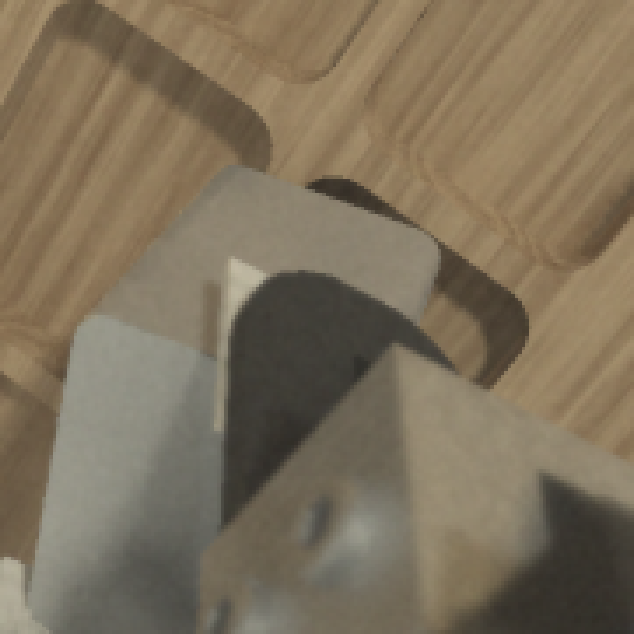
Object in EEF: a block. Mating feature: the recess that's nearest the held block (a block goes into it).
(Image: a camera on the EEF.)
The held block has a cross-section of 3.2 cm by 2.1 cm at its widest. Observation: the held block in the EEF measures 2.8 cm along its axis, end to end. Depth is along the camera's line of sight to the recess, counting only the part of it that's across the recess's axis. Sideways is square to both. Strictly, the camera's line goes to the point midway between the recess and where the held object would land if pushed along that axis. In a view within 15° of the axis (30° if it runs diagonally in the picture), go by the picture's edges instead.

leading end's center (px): [286, 349]
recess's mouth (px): [328, 381]
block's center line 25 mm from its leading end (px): [191, 509]
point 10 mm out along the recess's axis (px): [301, 430]
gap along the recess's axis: 1.8 mm
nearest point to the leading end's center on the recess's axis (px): [324, 389]
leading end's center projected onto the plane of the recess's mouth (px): [291, 341]
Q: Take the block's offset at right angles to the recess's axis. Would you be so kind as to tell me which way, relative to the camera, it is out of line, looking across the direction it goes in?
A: Toward the camera
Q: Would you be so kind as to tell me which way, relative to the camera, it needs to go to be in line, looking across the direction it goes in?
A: Away from the camera
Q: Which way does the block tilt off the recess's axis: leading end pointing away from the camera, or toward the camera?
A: toward
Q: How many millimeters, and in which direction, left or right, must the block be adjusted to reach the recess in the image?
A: 4.8 mm, right
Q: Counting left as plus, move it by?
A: -4.8 mm
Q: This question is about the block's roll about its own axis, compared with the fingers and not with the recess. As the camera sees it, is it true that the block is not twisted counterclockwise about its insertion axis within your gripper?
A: No
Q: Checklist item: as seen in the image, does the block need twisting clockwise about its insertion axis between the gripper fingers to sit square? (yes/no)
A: Yes
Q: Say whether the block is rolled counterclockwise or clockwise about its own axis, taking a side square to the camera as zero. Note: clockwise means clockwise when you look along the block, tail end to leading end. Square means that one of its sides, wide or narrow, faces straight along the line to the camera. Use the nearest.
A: counterclockwise
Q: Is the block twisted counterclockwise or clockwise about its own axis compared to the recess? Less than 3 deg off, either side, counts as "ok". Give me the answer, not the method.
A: counterclockwise
